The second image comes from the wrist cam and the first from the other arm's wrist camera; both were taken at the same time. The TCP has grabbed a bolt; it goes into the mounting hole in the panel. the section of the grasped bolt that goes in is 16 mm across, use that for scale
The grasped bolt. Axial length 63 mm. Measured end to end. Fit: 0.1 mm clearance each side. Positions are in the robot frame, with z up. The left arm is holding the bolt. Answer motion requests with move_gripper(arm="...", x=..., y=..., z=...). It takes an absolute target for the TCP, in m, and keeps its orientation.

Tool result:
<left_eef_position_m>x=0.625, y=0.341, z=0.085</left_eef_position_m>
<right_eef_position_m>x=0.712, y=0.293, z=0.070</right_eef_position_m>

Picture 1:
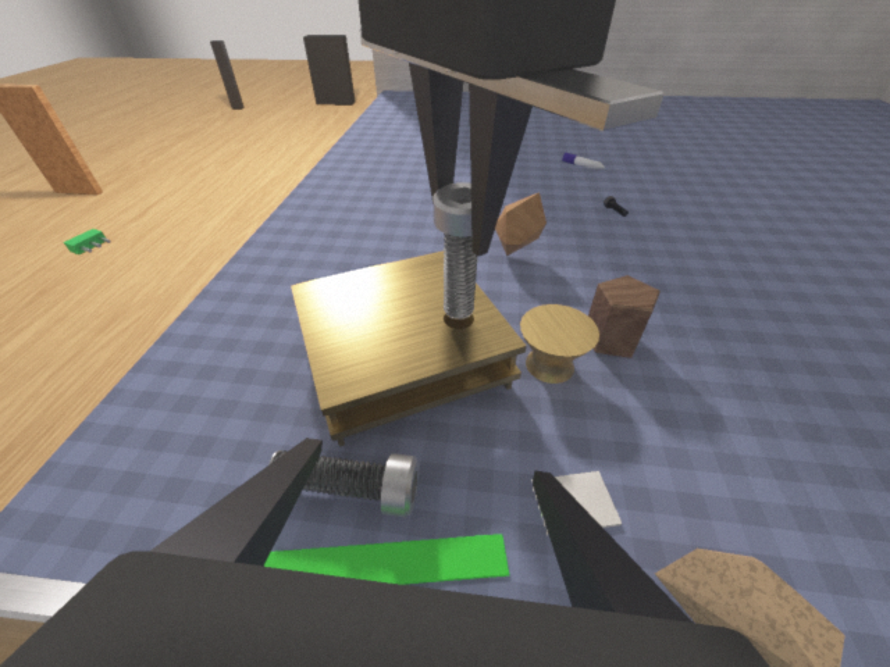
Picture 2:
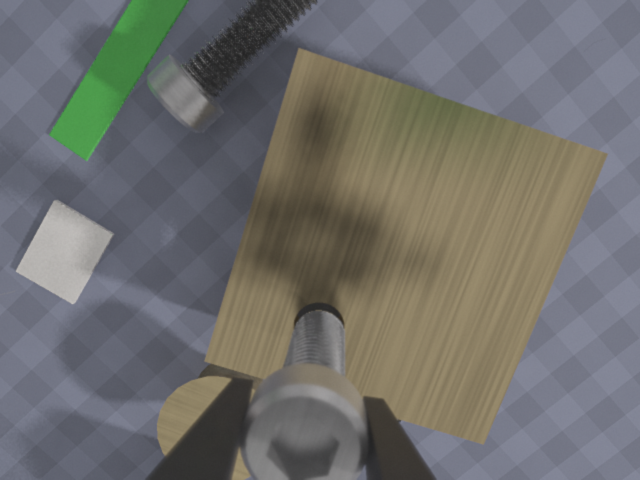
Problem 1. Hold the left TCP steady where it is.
move_gripper(arm="left", x=0.625, y=0.341, z=0.085)
